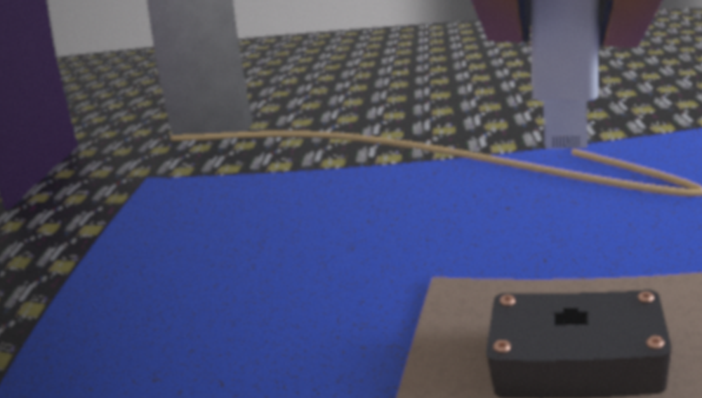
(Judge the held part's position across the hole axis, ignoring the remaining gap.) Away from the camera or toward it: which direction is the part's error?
Toward the camera.

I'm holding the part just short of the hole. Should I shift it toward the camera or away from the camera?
I should shift it away from the camera.

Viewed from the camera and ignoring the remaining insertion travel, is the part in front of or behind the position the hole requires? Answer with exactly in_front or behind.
in_front
